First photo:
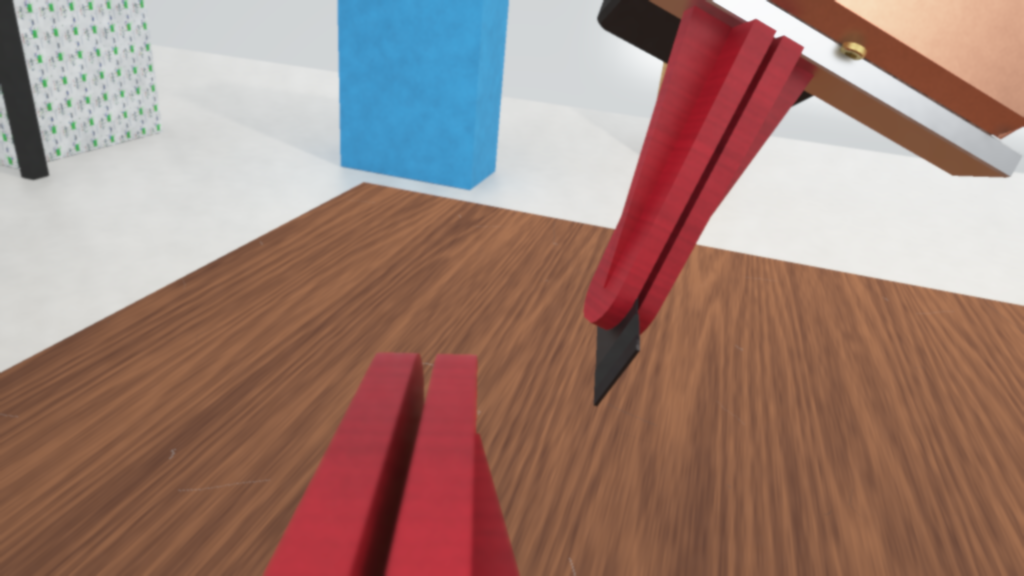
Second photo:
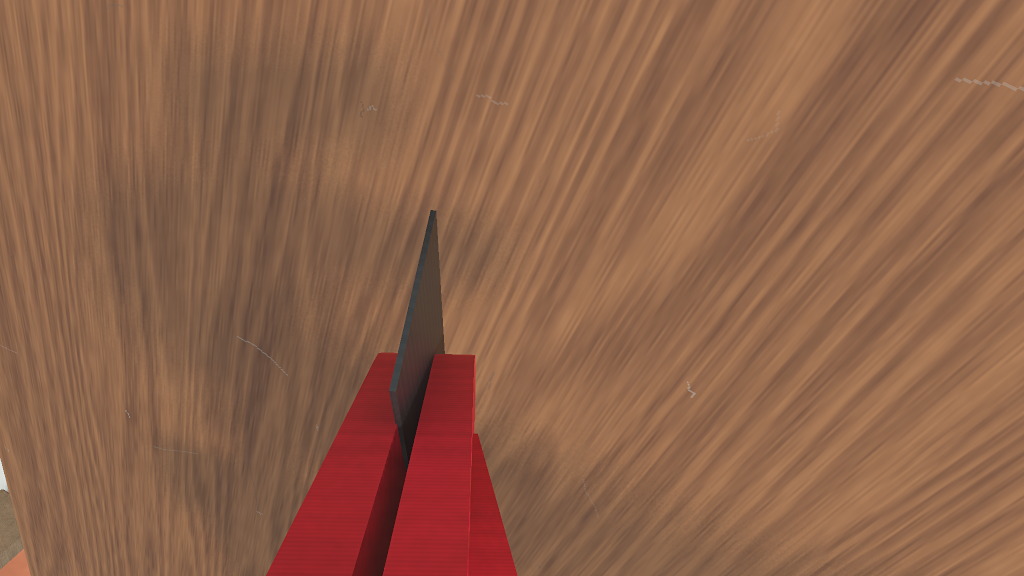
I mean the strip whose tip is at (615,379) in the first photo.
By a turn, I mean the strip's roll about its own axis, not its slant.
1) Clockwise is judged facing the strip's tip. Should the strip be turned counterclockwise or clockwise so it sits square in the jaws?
Clockwise
